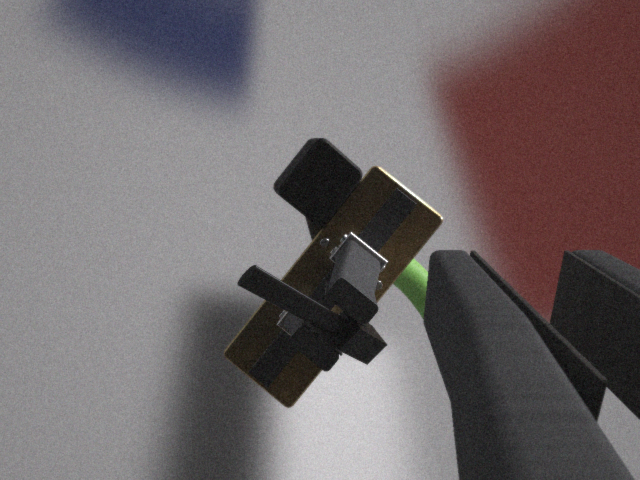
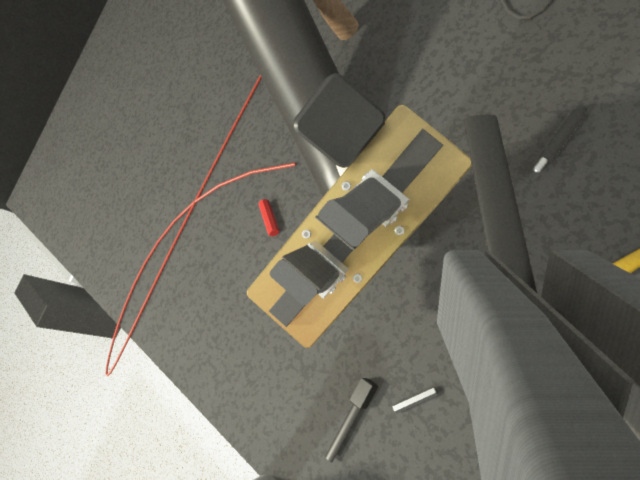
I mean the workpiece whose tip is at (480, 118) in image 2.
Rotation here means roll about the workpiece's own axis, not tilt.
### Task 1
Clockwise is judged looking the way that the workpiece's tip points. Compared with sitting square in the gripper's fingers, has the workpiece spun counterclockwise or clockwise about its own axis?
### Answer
counterclockwise

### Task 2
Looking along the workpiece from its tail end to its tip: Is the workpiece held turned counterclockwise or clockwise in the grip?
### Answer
counterclockwise

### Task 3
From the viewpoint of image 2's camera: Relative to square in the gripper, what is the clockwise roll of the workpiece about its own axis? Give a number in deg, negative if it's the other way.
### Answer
-7.1

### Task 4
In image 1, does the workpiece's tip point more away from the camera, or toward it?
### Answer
toward
